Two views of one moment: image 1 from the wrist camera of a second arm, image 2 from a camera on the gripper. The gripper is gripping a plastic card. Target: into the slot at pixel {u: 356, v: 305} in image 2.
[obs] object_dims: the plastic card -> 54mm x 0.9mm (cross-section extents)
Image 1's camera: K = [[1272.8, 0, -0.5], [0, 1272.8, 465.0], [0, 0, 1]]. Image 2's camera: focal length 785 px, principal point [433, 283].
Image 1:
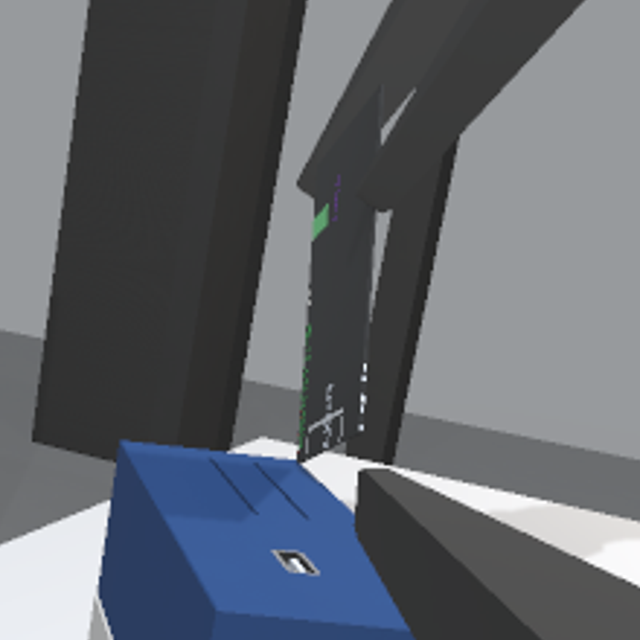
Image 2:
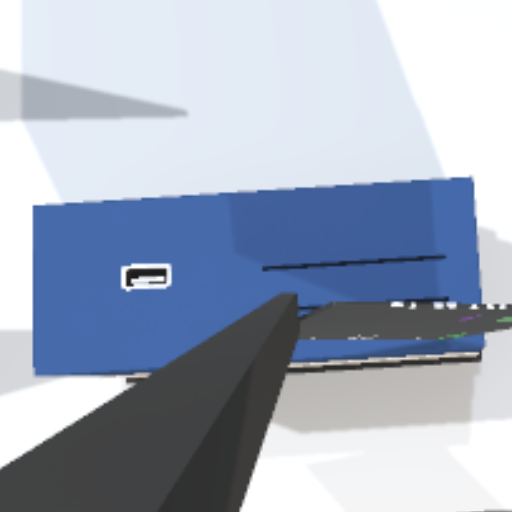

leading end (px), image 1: [326, 450]
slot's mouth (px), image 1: [279, 488]
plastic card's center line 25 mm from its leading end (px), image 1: [333, 354]
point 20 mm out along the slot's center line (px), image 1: [293, 412]
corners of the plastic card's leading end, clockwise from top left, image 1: [297, 463], [357, 434], [360, 435], [301, 464]
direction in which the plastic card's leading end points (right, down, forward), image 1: [-0.10, 0.99, -0.13]
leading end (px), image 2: [354, 338]
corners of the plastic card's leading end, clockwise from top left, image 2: [261, 336], [439, 337], [439, 340], [261, 340]
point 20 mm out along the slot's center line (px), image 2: [348, 298]
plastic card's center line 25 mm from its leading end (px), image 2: [380, 331]
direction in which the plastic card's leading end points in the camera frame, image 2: [-0.36, 0.13, 0.92]
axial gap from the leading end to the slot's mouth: 11.2 mm
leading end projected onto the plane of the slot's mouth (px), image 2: [358, 340]
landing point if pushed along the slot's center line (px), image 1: [318, 493]
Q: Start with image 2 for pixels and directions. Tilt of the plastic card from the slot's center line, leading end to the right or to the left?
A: left
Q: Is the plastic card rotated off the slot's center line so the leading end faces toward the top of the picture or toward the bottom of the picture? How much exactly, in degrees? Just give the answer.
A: down, 1 degree
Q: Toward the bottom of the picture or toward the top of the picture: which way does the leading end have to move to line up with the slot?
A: up
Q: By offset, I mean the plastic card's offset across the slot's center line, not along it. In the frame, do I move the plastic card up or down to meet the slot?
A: up
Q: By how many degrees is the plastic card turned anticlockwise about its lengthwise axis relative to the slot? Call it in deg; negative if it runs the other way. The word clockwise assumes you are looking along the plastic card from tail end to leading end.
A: -3
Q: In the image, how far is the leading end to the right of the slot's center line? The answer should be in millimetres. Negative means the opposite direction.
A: 0.6
